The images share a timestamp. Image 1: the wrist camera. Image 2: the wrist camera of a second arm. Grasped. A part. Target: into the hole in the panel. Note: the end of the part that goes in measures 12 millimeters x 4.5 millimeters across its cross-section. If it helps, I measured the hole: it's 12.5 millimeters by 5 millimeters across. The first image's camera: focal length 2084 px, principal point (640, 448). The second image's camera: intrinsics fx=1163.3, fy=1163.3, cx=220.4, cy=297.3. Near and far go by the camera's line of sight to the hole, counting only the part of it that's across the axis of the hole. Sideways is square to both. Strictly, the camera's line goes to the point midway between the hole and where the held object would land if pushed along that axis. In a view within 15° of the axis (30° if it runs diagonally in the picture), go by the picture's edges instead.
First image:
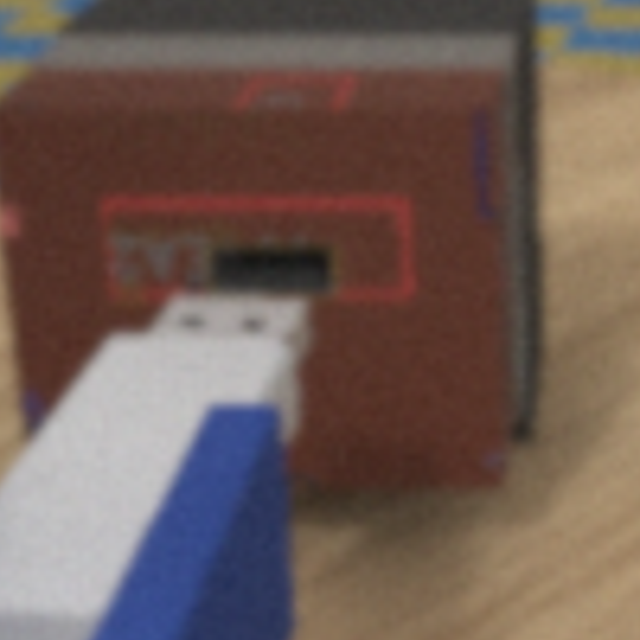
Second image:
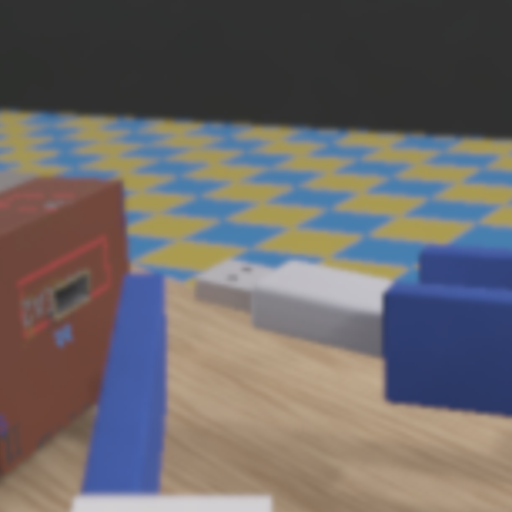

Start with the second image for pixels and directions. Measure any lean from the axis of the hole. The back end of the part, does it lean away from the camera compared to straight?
No
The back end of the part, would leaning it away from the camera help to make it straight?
Yes
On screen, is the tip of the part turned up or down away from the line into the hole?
up
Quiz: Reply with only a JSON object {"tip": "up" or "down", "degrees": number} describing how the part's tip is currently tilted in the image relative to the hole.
{"tip": "up", "degrees": 7}
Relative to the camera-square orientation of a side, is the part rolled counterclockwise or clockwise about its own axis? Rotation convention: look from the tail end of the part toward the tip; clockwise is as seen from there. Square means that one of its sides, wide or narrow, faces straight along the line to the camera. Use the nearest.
Counterclockwise
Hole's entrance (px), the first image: (273, 270)
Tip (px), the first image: (243, 320)
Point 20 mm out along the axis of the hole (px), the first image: (238, 337)
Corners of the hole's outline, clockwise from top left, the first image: (210, 247), (332, 247), (335, 293), (214, 293)
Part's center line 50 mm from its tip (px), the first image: (47, 628)
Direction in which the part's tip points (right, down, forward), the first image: [0.10, -0.48, 0.87]
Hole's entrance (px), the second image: (72, 294)
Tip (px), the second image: (211, 279)
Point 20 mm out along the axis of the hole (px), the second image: (168, 303)
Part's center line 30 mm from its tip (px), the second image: (368, 315)
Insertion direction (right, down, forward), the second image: [-0.92, -0.08, 0.39]
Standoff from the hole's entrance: 27.7 mm
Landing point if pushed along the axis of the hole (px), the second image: (75, 268)
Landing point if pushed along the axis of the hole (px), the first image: (291, 229)
